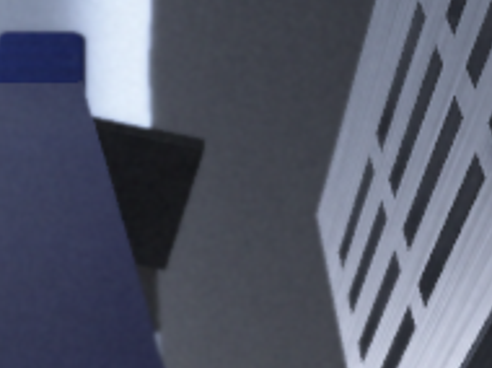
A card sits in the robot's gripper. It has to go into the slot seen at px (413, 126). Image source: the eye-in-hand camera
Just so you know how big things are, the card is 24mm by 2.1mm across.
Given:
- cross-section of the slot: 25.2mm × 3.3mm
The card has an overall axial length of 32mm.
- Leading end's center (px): [184, 208]
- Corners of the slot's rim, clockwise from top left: [435, 43], [443, 65], [394, 199], [388, 178]
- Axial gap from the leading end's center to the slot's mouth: 26.9 mm
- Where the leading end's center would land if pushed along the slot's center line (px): [385, 209]
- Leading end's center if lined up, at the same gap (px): [193, 125]
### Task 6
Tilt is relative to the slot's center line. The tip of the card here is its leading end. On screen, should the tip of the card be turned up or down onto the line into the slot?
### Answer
up
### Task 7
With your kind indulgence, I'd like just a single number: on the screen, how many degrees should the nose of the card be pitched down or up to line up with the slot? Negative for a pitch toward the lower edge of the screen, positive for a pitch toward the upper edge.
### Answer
+11°
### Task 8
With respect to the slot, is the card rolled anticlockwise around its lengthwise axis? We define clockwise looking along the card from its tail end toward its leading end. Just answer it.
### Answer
Yes
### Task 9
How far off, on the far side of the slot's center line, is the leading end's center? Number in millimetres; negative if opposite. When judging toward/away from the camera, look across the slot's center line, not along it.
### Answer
13.1
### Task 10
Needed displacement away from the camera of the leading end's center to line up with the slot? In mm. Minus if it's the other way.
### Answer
-13.1
